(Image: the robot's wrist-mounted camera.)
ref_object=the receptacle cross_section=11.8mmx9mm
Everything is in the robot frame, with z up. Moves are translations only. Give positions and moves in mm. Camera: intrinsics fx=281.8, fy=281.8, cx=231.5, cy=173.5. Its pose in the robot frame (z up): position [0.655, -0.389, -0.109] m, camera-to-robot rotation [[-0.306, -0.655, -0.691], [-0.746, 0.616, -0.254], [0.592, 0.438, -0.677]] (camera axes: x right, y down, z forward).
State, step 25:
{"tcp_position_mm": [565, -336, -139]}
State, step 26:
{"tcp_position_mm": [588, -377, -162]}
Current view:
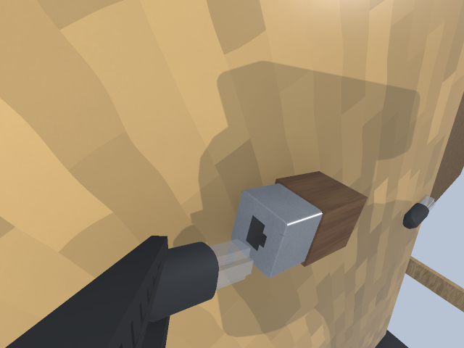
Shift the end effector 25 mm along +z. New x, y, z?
[588, -377, -137]

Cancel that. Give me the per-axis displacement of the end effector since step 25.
[23, -41, -23]

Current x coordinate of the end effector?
588
